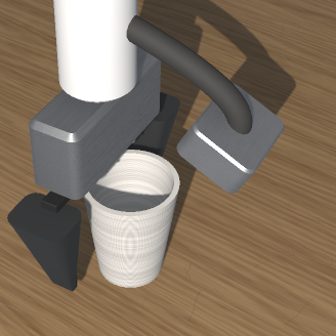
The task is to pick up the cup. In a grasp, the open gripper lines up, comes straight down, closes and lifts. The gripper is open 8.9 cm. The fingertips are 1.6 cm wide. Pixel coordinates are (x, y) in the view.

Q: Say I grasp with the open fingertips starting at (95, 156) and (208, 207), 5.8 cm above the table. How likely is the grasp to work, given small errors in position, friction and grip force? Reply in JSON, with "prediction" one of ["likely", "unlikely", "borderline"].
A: {"prediction": "borderline"}
